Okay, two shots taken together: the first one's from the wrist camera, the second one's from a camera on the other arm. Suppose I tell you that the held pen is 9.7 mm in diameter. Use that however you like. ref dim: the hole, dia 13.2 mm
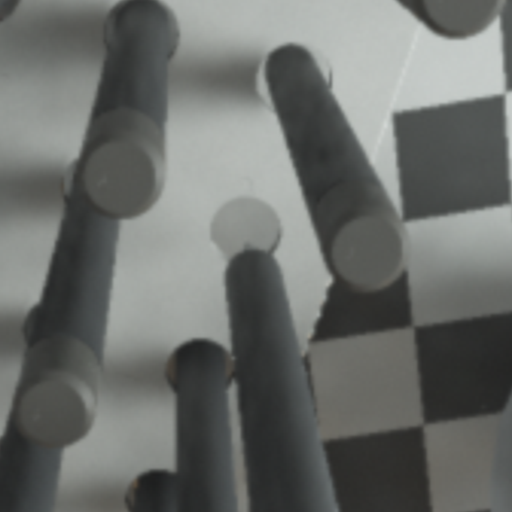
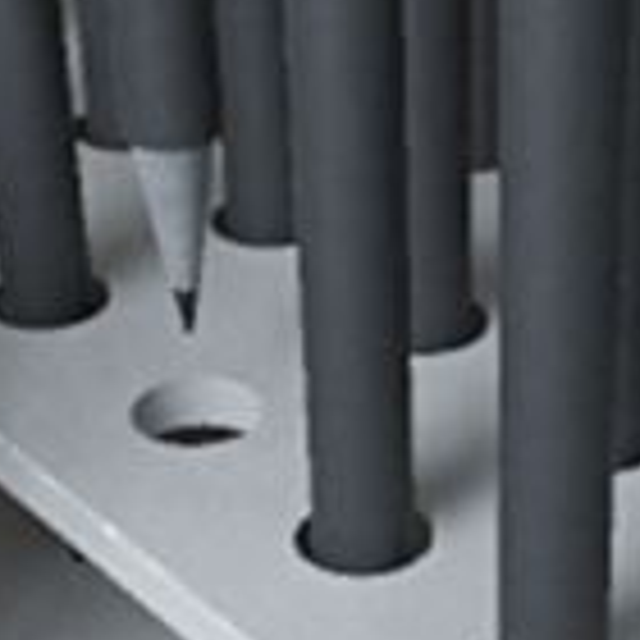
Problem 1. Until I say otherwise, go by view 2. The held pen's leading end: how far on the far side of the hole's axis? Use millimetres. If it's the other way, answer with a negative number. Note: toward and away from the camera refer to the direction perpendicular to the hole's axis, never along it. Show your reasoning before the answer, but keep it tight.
View 2: leading end at (189, 331), hole at (196, 411)
View 1: leading end at (247, 245), hole at (245, 232)
Let g be the gap along the axis, d the offset away from view 2's camera, and s the offset to the right in view 2
s ≈ -0.1 mm
In view 2 it looks 7.5 mm out along the axis: 0.86 g + 0.5 d = 7.5
In view 1 it looks 0.0 mm across the axis (right is positive): -0.85 d - 0.53 s = 0.0
Solving: g = 8.7 mm, d = 0.1 mm
=> +0.1

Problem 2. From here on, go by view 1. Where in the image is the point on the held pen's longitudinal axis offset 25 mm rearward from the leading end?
(254, 285)

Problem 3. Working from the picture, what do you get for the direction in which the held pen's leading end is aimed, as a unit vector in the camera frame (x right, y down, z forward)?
[0.00, -0.43, 0.90]

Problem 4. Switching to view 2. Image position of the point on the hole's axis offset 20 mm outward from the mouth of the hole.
(180, 219)

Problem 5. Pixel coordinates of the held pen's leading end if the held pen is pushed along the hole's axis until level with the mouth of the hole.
(195, 411)

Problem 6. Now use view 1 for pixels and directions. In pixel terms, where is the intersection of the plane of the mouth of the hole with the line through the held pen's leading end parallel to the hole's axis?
(245, 232)
